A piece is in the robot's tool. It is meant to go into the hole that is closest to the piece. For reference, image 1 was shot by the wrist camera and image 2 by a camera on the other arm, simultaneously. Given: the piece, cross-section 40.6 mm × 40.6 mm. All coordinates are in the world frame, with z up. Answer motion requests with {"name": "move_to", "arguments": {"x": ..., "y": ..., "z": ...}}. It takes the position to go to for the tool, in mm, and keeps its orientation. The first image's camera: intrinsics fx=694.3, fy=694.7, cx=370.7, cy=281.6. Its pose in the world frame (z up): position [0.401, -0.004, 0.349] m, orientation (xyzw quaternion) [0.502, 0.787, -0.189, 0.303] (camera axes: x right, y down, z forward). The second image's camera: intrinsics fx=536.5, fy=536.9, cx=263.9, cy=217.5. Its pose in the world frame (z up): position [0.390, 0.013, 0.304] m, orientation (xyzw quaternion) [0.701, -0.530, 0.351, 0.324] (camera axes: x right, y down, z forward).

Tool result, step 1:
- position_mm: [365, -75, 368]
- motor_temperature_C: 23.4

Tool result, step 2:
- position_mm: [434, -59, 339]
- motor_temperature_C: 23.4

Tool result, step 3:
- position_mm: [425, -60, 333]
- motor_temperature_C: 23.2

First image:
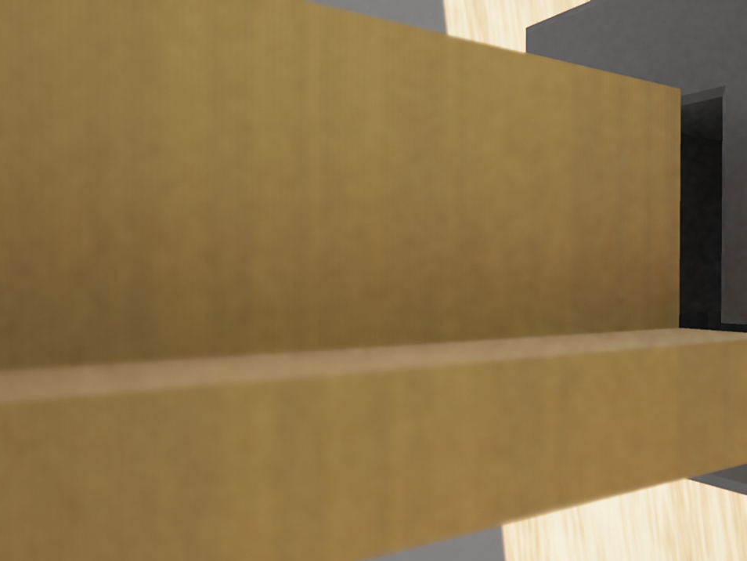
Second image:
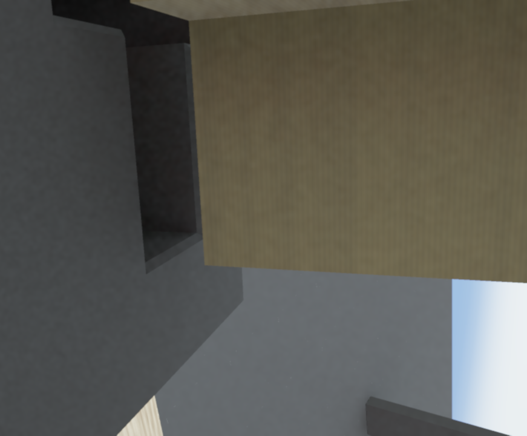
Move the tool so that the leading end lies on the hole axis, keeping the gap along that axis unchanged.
{"name": "move_to", "arguments": {"x": 425, "y": -60, "z": 333}}
